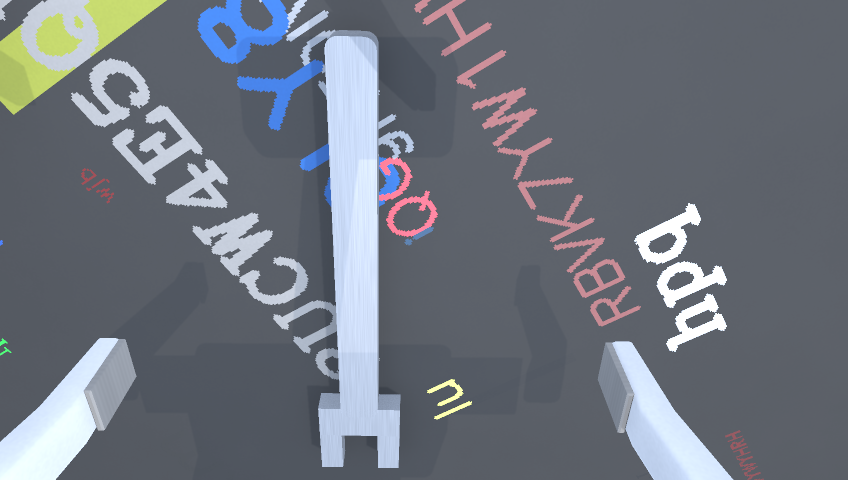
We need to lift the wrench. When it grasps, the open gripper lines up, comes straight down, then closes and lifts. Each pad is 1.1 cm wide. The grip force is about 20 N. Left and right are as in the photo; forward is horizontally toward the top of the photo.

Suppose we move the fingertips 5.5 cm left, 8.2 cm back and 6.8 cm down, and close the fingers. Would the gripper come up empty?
Yes.
